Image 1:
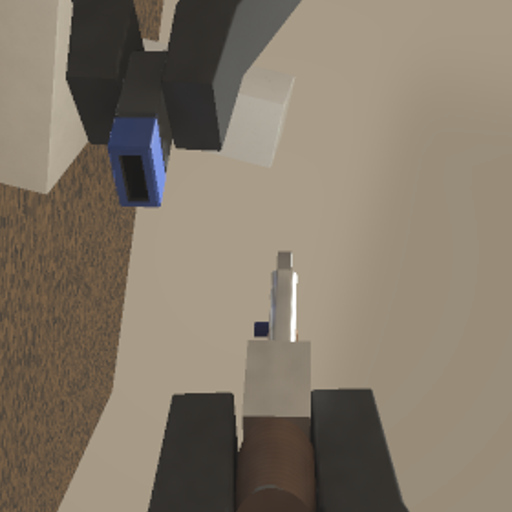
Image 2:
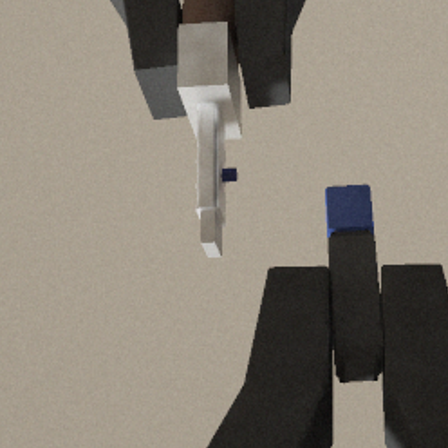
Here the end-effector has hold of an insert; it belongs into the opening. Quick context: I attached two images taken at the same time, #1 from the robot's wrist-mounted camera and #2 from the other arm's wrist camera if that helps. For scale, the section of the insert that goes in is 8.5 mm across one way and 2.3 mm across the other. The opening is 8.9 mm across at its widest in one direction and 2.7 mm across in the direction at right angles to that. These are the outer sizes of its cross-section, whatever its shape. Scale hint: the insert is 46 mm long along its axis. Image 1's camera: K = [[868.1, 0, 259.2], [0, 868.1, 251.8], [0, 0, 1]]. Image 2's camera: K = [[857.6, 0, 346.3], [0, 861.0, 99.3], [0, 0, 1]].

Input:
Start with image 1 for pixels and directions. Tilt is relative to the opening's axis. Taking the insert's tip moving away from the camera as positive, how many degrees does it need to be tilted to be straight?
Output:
-6°

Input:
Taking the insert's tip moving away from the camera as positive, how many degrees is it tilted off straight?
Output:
6°

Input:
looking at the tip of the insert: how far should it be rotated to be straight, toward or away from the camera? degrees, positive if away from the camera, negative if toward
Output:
-6°

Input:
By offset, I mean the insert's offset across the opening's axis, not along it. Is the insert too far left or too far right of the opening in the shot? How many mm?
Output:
Right, 24.6 mm

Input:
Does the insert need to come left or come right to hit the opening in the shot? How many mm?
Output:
Left, 24.6 mm

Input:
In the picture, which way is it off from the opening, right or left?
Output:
right

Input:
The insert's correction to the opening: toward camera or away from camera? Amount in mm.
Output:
Toward camera, 14.3 mm.

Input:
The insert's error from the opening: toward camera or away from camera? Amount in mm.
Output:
Away from camera, 14.3 mm.

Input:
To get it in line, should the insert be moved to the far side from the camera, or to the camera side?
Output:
To the camera side, 14.3 mm.
